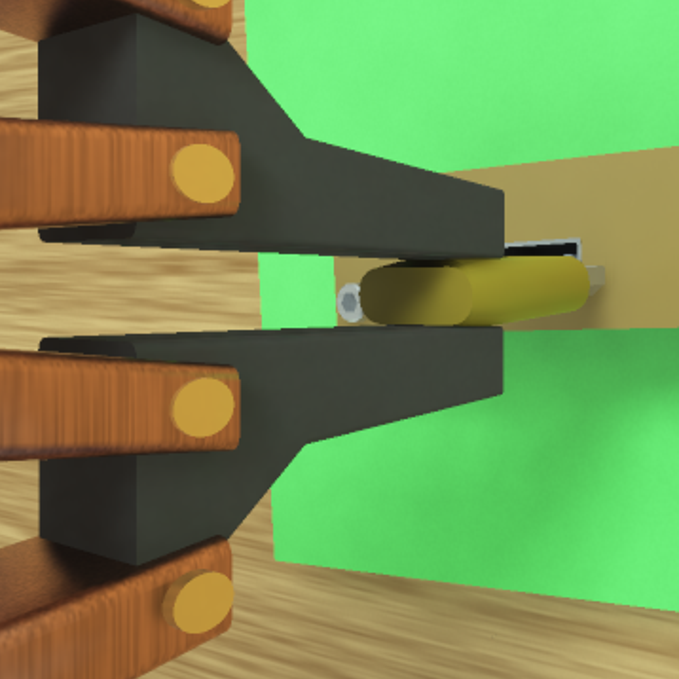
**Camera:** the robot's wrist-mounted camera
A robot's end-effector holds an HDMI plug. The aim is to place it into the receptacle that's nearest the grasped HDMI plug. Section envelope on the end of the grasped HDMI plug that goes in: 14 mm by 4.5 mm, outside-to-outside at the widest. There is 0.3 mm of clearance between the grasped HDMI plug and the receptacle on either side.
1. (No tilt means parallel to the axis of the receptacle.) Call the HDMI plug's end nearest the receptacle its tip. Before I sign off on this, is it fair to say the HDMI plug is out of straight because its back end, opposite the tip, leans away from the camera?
No
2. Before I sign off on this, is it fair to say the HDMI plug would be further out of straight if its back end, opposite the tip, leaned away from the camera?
No
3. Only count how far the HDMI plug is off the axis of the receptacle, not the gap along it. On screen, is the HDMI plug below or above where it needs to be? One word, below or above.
below
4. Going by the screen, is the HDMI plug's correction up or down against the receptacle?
The correction is up on the screen.
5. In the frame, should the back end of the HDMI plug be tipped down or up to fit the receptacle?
up
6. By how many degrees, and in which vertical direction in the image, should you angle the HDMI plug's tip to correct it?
2.0° down
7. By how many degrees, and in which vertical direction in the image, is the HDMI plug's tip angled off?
2.0° up
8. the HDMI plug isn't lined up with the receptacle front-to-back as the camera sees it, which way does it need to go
back, away from the camera
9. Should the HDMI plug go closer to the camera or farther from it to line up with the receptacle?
Farther
